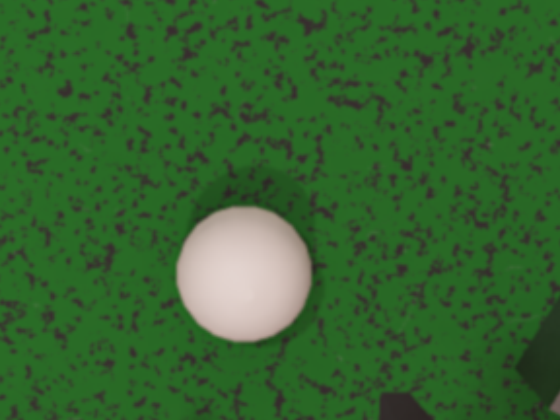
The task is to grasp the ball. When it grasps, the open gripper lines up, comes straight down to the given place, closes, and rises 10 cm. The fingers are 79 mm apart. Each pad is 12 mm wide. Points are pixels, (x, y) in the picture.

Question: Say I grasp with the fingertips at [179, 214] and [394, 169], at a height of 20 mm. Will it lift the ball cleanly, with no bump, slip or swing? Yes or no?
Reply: No
